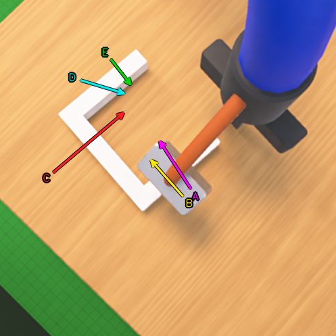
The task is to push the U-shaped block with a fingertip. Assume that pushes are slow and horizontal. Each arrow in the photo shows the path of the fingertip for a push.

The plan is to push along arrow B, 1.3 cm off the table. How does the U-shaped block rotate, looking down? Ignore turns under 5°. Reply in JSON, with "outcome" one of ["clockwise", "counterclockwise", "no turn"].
{"outcome": "no turn"}
